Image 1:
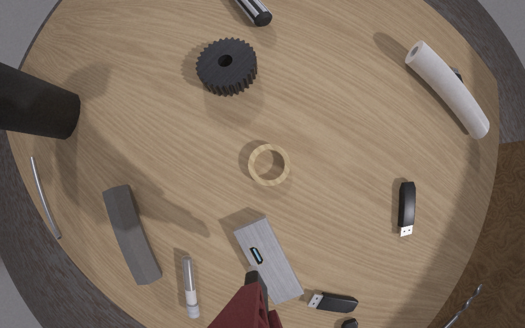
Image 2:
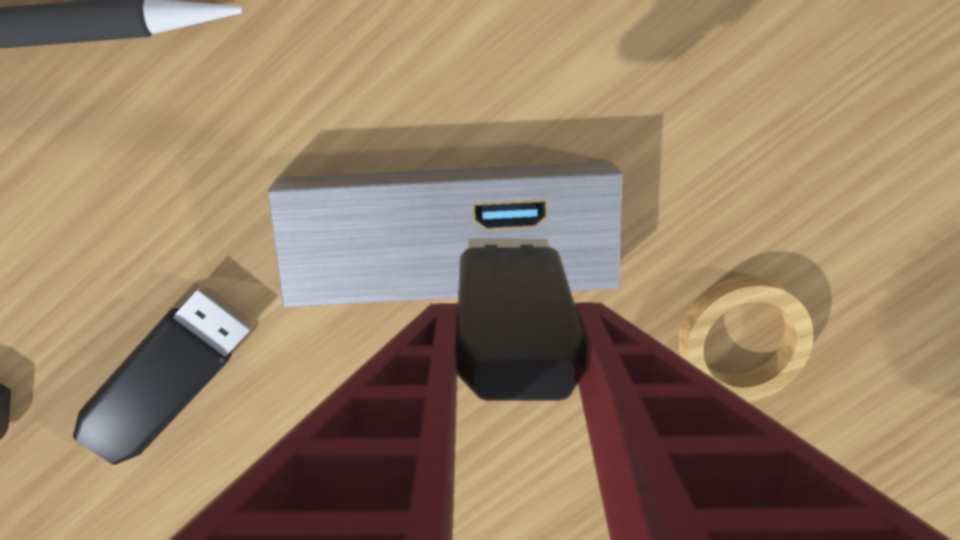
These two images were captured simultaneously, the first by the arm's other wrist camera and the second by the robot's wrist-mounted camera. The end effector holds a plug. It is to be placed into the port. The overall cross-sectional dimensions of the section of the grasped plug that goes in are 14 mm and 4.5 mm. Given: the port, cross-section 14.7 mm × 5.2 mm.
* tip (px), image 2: [507, 250]
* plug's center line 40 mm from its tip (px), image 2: [520, 351]
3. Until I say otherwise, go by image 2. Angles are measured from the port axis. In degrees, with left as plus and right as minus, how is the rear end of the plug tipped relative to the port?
+3°
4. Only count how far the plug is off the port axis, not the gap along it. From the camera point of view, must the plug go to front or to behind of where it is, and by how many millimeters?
To behind, 1.0 mm
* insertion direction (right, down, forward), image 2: [-0.06, -0.35, 0.94]
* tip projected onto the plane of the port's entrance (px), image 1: [258, 258]
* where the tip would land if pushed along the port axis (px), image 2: [497, 214]
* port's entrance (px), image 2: [510, 215]
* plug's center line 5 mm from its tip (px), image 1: [256, 277]
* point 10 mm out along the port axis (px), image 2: [515, 229]
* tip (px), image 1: [256, 273]
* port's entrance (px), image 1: [256, 255]
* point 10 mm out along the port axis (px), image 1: [256, 261]
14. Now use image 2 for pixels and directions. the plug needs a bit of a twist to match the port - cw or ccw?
ccw
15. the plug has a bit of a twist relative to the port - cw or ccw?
cw
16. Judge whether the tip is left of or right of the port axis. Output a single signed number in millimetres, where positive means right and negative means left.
-2.6
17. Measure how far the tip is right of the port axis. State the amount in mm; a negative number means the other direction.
-2.6
